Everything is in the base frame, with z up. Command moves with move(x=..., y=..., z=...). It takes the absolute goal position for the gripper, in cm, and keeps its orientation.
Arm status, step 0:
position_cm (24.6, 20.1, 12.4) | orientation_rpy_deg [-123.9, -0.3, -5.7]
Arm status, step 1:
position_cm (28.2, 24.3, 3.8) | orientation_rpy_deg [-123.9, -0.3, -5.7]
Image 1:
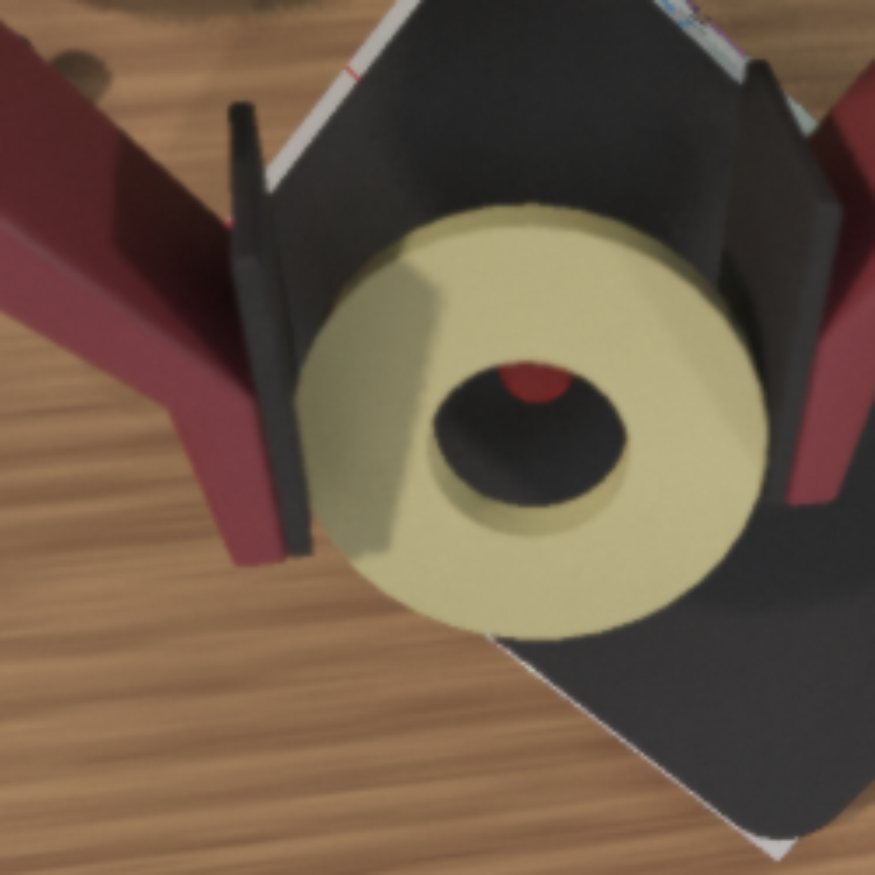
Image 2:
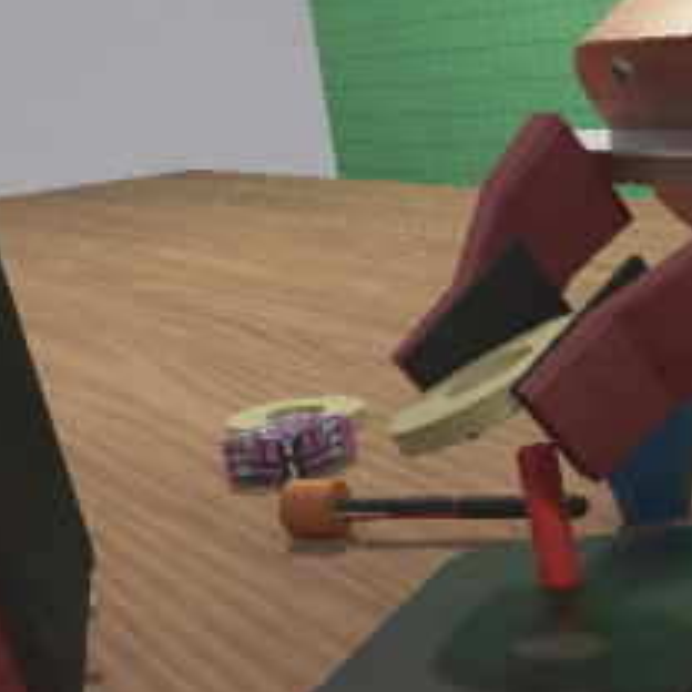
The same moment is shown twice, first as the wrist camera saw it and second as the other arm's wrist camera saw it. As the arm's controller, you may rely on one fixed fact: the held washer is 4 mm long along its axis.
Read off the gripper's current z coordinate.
3.8 cm
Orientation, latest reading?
[-123.9, -0.3, -5.7]
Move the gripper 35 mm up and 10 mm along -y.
move(x=28.2, y=23.3, z=7.3)
